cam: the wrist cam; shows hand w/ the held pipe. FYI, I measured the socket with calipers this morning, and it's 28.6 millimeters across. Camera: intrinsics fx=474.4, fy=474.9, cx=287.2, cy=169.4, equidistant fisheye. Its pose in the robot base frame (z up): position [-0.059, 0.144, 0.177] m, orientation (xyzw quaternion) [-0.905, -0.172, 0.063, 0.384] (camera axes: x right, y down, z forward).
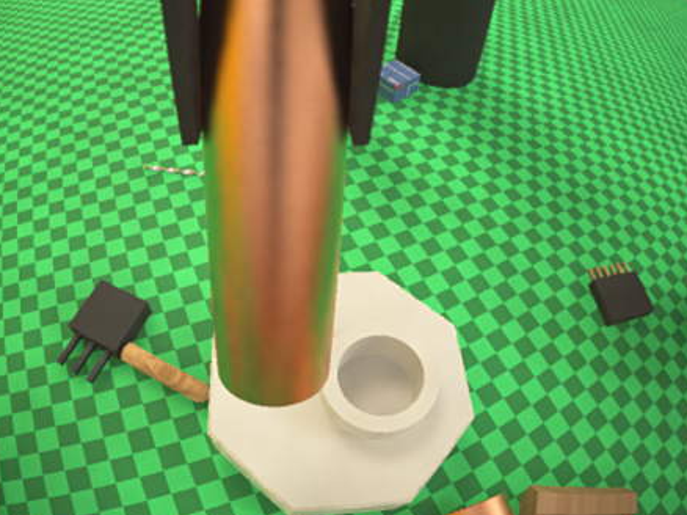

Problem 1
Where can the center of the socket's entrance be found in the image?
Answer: [381, 374]

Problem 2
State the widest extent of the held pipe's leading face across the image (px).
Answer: 112

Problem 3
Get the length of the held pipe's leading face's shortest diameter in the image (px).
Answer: 75

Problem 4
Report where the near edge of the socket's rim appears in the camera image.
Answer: [371, 414]

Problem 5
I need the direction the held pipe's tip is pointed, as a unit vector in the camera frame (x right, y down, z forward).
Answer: [-0.02, 0.94, 0.34]

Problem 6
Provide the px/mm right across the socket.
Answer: 3.1

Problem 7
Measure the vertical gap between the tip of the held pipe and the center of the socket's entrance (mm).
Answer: 38

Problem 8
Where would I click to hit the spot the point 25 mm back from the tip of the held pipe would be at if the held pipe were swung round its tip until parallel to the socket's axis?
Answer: [272, 317]

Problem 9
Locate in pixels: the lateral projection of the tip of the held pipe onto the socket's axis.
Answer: [408, 319]

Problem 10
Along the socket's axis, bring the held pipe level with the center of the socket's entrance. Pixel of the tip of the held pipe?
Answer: [274, 411]

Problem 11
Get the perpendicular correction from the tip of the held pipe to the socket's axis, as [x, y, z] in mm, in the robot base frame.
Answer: [27.3, 23.3, 0.0]

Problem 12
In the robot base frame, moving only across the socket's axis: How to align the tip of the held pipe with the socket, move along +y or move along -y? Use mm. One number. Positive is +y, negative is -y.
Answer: 23

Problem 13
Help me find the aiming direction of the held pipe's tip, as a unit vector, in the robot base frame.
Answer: [0.15, -0.38, -0.91]

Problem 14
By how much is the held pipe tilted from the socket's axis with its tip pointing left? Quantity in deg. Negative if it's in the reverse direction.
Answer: -7

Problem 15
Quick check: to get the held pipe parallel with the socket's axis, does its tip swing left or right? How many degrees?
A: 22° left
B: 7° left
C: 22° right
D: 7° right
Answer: B

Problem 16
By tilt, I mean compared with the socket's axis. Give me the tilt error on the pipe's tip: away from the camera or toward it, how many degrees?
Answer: Toward the camera, 23°

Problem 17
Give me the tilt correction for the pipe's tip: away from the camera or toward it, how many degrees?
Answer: Away from the camera, 23°

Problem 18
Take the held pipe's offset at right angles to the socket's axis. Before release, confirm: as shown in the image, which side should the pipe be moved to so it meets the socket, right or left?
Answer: Right

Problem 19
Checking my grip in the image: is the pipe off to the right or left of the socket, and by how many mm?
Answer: Left, 29 mm

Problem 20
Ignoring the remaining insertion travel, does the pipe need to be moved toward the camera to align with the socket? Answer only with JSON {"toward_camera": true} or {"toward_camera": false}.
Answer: {"toward_camera": false}

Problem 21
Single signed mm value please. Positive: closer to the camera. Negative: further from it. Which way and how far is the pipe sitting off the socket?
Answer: 22
